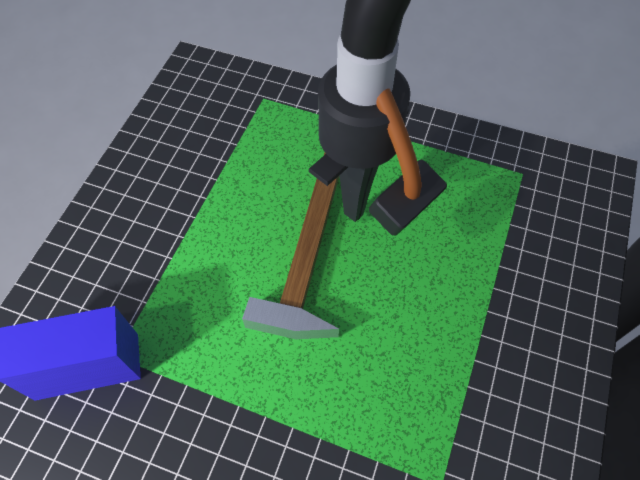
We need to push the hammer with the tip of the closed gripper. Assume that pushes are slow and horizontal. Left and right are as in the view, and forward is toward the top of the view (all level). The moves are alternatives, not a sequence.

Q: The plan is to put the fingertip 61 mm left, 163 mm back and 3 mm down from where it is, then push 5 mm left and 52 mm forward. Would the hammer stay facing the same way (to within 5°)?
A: Yes

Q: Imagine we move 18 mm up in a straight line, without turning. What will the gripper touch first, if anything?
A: Nothing

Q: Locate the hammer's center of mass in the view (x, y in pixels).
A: [288, 304]

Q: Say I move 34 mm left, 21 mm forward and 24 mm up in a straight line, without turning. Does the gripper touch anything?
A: No

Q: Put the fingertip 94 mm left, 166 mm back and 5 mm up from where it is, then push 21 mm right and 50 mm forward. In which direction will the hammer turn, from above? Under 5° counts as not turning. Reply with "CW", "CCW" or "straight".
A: straight

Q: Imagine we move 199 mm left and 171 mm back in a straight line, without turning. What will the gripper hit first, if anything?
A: The hammer

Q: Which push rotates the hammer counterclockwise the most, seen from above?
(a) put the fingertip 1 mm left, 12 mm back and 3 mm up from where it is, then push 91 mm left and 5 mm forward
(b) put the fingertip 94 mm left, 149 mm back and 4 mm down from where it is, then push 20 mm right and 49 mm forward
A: (a)

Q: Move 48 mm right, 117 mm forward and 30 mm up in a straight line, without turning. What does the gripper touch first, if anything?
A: Nothing
